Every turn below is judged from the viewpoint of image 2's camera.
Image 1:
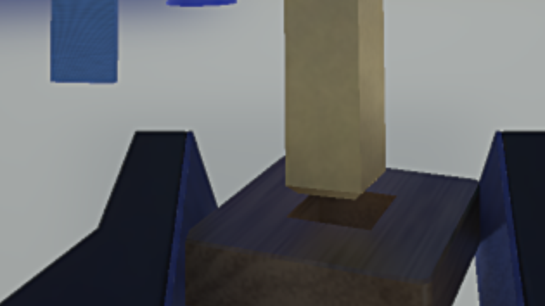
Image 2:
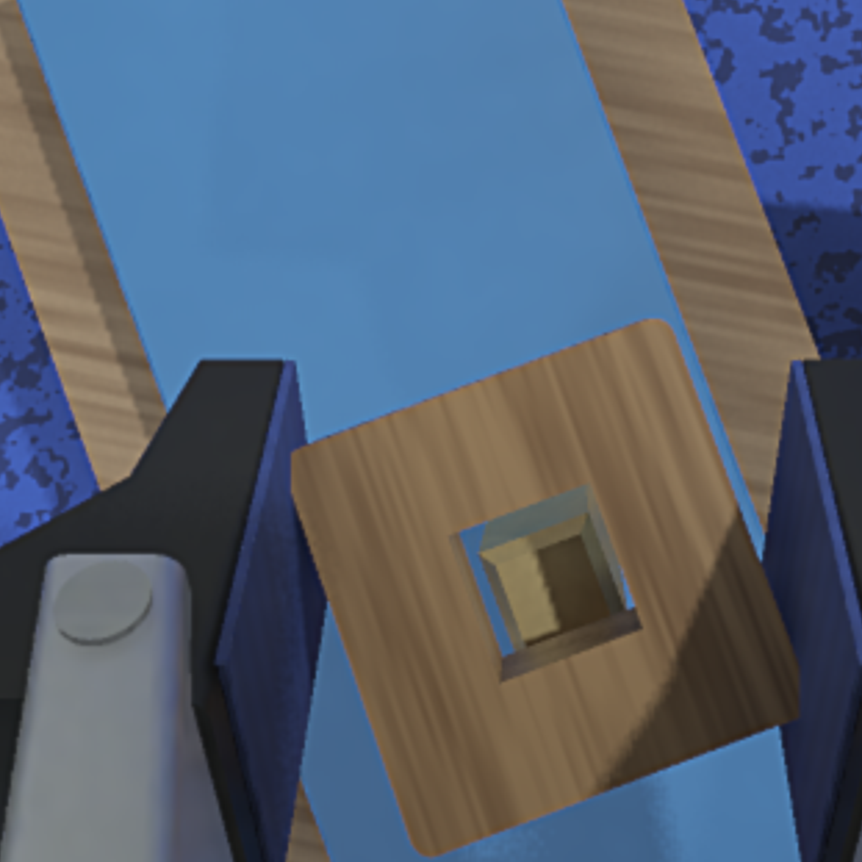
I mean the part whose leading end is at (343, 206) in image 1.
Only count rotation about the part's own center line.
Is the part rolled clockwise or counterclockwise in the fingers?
Counterclockwise
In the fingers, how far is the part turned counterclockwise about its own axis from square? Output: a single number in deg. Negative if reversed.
+20.1
